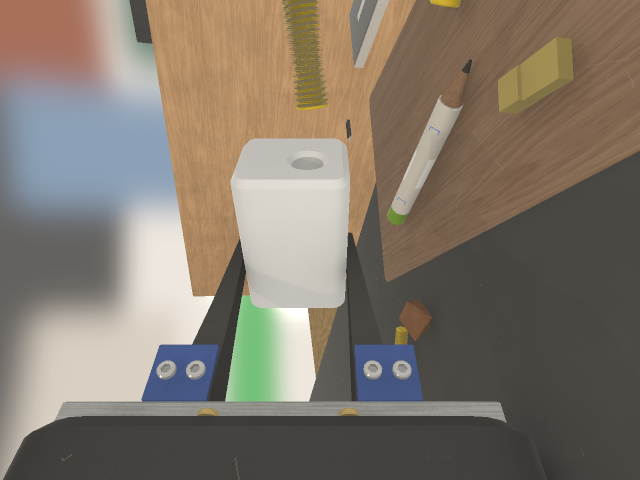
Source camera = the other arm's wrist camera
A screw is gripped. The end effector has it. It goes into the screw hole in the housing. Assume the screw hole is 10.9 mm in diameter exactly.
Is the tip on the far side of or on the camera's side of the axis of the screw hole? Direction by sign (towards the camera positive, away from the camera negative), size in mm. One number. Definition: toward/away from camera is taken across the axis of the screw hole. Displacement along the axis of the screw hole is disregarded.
+7.0
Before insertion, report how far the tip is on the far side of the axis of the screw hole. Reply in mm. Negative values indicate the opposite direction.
-7.0
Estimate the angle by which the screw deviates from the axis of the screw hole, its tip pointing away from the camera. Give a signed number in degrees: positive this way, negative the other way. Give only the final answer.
-13.2
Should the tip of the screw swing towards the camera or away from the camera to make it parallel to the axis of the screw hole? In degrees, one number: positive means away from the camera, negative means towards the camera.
+13.2
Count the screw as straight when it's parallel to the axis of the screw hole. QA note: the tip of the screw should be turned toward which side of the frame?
Left
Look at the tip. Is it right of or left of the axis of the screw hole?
right
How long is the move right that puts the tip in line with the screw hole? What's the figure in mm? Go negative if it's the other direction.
-2.1
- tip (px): [312, 107]
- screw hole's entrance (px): [307, 159]
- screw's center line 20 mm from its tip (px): [303, 30]
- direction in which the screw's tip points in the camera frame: [0.11, 0.89, 0.43]
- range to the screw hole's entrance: 13.5 cm
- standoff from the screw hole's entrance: 20.3 mm
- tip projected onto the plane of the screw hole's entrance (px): [313, 169]
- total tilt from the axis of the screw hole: 14.5°
